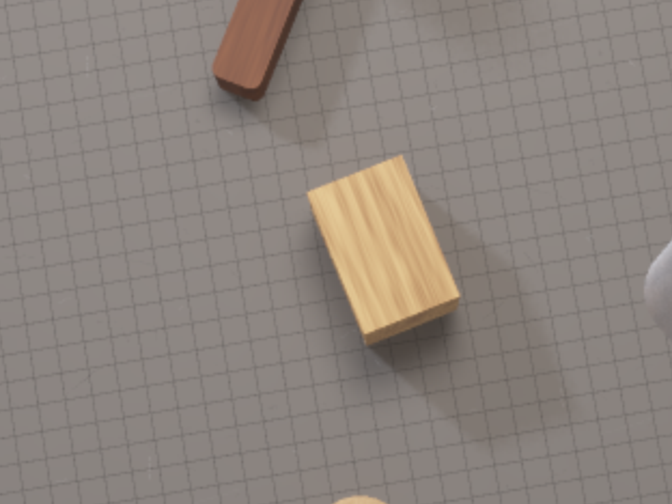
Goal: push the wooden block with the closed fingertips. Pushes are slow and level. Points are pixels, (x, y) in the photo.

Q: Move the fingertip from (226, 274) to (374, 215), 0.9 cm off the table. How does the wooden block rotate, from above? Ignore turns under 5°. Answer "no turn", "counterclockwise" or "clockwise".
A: clockwise
